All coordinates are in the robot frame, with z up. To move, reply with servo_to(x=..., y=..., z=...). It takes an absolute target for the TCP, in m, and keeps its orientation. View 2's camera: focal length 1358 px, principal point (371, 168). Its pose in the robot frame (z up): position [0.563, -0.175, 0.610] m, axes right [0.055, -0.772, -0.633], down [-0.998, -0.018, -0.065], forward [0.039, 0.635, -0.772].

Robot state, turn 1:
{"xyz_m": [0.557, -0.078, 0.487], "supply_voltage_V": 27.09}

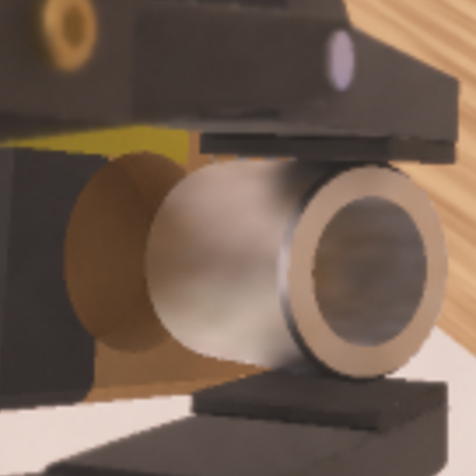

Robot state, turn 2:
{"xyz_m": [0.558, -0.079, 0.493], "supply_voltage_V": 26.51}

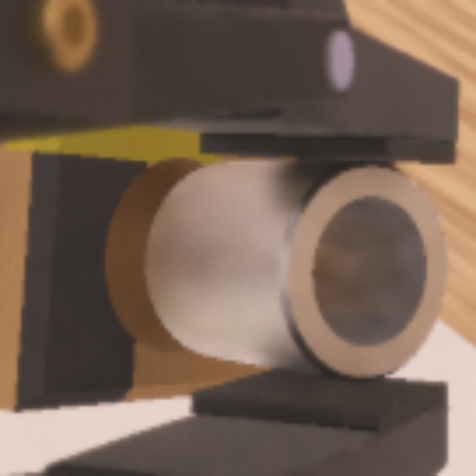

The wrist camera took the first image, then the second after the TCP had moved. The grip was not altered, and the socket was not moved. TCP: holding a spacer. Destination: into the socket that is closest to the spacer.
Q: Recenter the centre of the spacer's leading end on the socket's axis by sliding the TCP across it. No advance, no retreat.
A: servo_to(x=0.558, y=-0.079, z=0.491)
